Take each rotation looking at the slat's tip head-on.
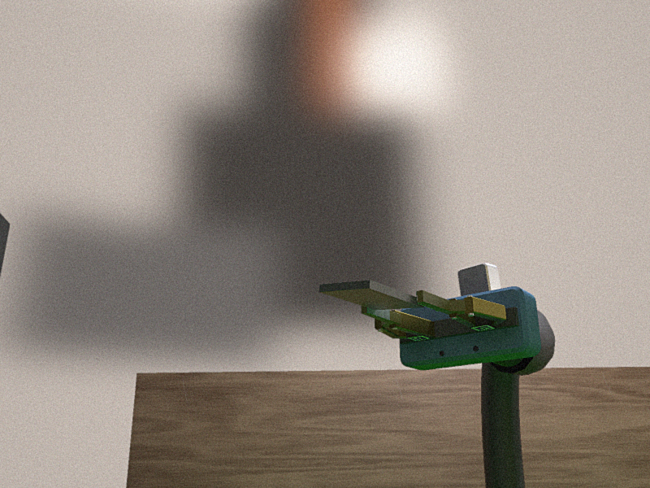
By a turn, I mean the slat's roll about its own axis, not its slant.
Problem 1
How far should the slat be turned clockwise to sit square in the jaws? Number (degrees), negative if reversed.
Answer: -7
